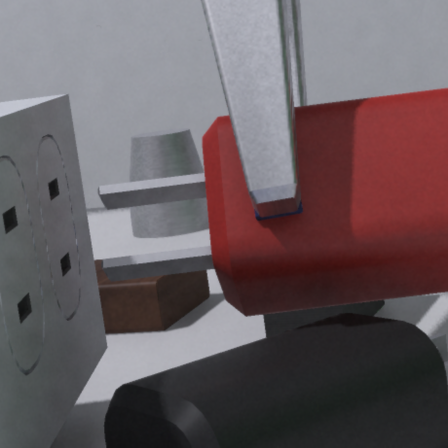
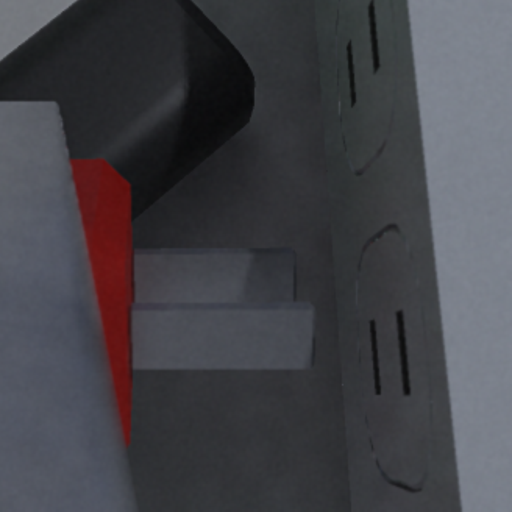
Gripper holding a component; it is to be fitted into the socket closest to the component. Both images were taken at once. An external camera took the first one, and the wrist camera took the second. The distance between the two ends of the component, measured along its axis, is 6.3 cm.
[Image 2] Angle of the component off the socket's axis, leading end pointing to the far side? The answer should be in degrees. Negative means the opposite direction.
0
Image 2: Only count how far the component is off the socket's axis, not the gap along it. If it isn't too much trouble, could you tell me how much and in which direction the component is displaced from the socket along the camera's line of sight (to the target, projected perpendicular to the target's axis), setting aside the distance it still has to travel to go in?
1.6 mm away from the camera
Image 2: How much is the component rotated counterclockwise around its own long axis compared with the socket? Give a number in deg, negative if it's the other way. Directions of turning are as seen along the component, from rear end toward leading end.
-32
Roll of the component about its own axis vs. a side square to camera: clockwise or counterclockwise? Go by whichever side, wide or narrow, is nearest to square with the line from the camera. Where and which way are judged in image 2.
clockwise
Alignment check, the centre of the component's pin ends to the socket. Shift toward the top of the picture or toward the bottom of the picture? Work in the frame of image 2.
down
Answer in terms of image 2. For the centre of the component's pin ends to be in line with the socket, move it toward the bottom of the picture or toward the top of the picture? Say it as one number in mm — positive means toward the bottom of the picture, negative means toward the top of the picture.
5.0
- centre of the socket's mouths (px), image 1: (59, 226)
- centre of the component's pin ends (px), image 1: (103, 234)
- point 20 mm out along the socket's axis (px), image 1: (180, 211)
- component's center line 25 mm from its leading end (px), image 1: (257, 215)
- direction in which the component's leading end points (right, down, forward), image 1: [-0.99, 0.12, 0.02]
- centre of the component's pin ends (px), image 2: (304, 304)
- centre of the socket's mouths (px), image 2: (388, 355)
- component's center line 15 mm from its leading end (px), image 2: (159, 305)
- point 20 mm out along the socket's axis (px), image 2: (188, 355)
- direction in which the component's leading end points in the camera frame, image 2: [1.00, -0.02, -0.05]
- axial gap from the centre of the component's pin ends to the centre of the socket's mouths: 7.8 mm
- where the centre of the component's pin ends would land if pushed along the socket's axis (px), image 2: (380, 304)
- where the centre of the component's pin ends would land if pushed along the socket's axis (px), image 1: (55, 240)
